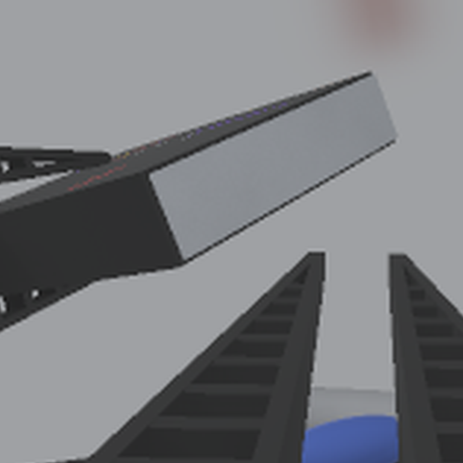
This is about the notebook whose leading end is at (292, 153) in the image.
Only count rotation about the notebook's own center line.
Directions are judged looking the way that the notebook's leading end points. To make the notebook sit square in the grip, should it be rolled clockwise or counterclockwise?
Counterclockwise
